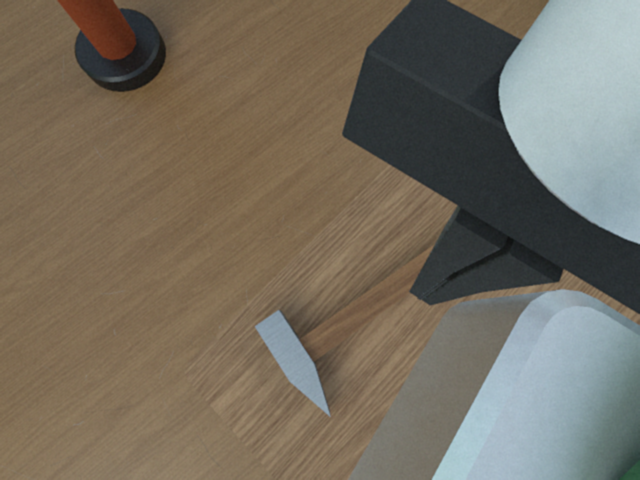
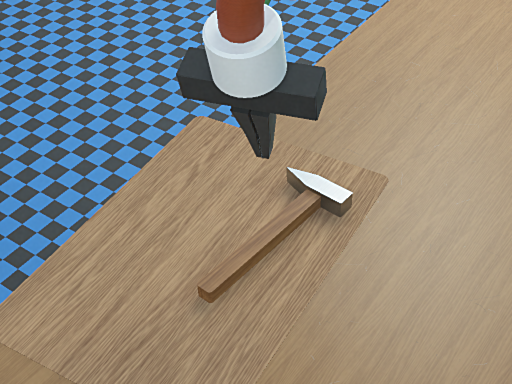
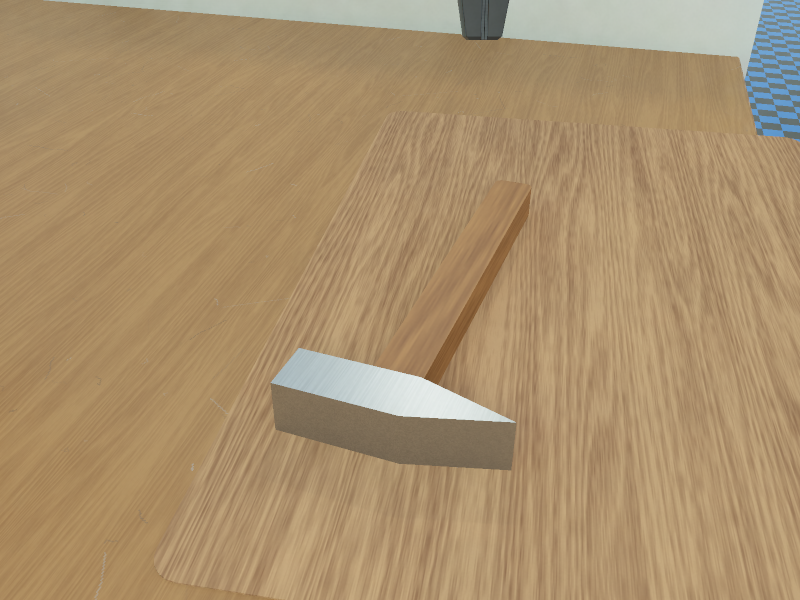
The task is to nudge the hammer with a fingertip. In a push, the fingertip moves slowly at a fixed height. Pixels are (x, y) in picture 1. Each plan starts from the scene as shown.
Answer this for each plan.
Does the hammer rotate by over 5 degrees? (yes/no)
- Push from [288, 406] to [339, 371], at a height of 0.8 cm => yes
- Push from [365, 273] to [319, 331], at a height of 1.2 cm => yes
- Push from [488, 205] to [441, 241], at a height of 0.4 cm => no
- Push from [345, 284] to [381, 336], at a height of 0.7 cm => yes
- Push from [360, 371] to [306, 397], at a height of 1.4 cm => yes
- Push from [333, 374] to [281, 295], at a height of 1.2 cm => yes
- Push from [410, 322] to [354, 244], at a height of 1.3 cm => yes
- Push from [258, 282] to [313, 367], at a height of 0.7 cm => yes
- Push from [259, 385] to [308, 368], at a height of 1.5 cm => yes
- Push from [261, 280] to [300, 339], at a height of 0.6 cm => no
